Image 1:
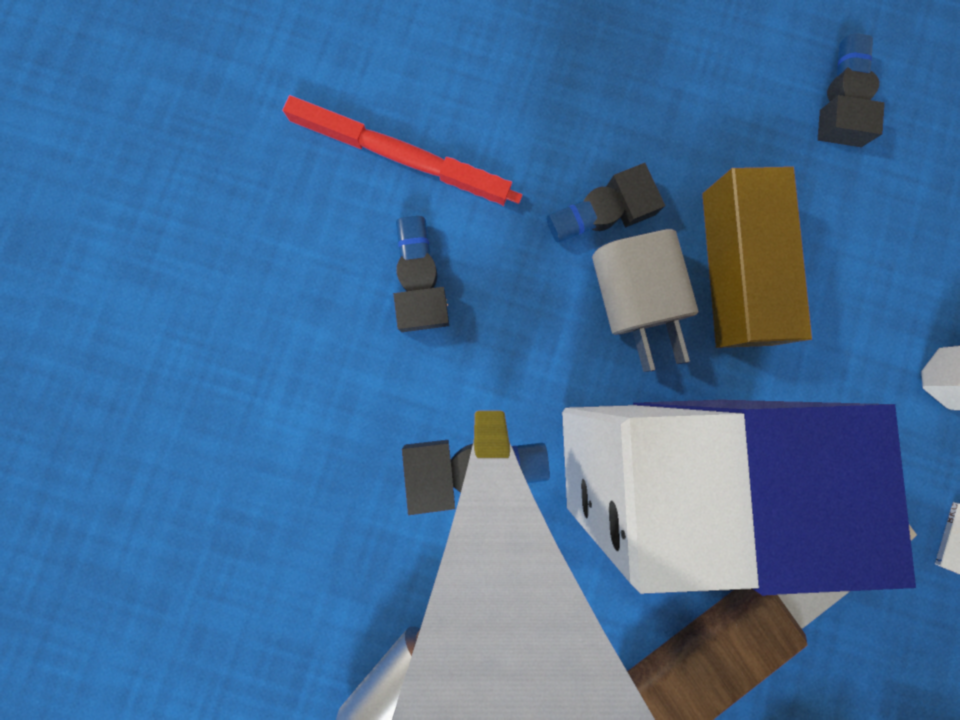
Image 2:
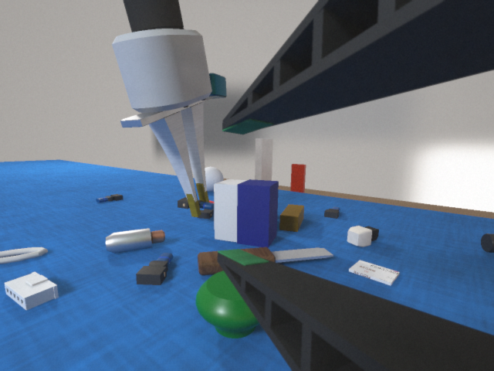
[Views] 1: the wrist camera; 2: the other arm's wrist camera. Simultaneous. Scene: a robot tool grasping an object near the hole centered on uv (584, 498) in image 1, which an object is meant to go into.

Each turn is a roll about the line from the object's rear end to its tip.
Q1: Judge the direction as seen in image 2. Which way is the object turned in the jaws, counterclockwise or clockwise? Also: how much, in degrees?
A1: Clockwise, 17°
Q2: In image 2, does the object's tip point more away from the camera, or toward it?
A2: Toward
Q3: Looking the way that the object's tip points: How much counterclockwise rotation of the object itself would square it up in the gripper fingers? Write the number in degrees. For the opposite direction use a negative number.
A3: -17
